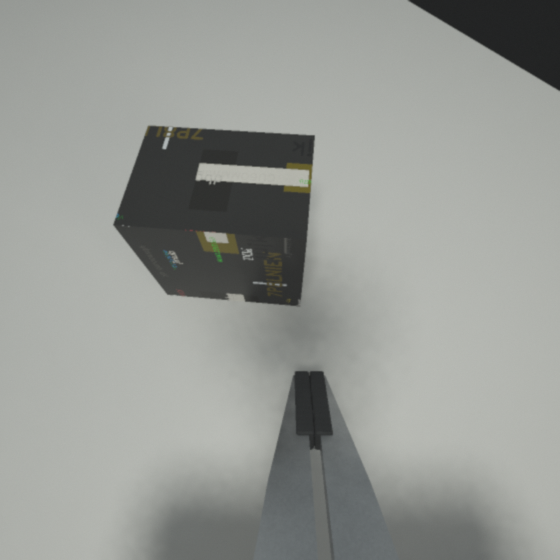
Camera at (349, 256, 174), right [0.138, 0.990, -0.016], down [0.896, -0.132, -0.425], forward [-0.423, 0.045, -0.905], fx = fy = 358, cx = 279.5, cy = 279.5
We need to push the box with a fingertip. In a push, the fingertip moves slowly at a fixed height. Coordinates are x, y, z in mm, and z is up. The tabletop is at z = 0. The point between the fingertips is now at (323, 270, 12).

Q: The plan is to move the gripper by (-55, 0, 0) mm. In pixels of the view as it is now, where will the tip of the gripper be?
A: (289, 268)

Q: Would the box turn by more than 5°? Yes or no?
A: Yes
